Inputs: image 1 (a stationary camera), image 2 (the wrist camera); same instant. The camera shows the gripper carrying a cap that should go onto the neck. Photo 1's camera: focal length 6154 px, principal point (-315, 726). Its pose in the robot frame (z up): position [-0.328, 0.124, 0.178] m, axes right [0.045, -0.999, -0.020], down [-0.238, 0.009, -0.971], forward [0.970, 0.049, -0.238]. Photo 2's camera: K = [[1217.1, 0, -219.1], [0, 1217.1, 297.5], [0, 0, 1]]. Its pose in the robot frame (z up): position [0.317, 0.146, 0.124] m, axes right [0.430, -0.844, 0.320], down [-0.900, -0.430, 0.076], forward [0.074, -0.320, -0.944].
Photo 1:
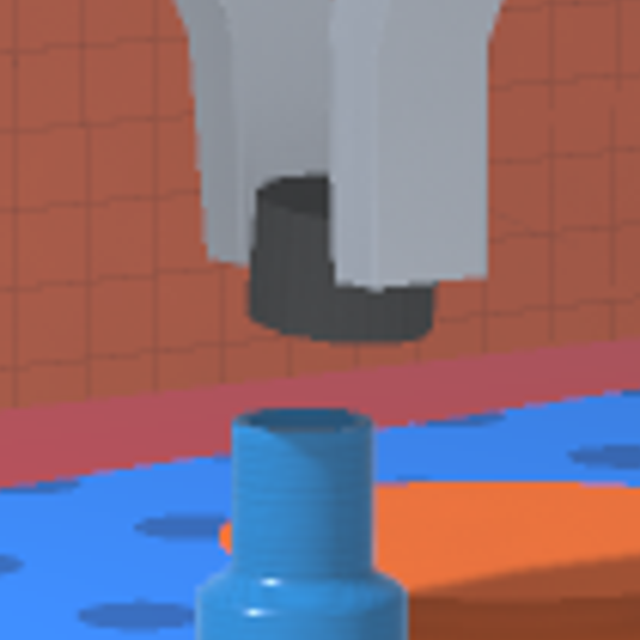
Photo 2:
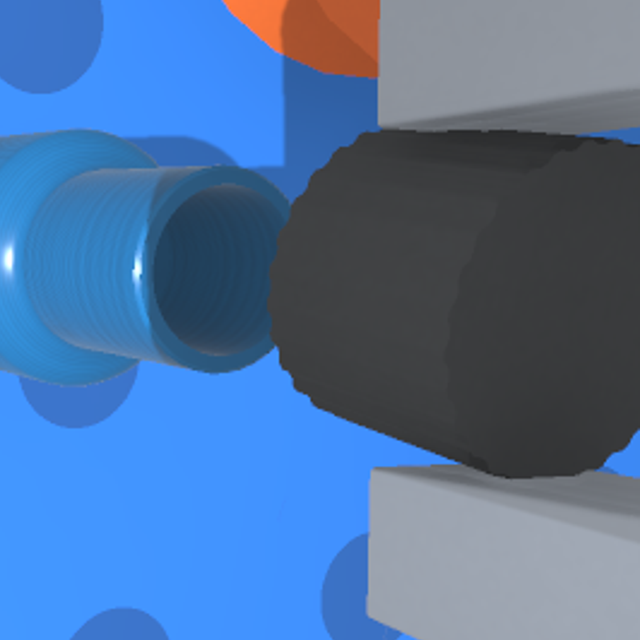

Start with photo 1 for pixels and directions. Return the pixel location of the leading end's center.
(338, 319)
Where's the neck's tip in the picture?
(302, 419)
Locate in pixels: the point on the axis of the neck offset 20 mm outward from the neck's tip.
(302, 239)
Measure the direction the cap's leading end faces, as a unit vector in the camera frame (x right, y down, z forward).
[-0.06, 0.94, 0.33]
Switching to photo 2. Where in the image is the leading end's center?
(388, 274)
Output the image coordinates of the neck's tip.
(225, 270)
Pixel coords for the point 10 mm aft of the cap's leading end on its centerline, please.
(521, 304)
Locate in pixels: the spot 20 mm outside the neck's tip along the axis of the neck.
(448, 288)
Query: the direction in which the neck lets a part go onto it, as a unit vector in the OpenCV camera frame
[-0.32, -0.08, 0.94]
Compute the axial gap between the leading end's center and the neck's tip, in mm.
11
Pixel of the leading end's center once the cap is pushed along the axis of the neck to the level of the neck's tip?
(277, 266)
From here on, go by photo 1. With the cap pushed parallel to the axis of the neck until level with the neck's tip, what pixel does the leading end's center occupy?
(338, 415)
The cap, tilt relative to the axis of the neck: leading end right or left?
Left
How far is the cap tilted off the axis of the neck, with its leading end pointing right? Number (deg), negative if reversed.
-5.4
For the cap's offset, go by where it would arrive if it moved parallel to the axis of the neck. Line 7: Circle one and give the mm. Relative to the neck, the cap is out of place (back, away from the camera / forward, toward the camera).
Back, away from the camera, 3 mm
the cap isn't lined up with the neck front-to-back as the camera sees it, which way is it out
back, away from the camera
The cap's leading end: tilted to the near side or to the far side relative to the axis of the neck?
Far side
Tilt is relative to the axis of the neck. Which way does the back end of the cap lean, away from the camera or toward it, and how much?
Toward the camera, 5.3 degrees.
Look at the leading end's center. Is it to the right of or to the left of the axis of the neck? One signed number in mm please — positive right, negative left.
4
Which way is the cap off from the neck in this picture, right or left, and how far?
Right, 4 mm
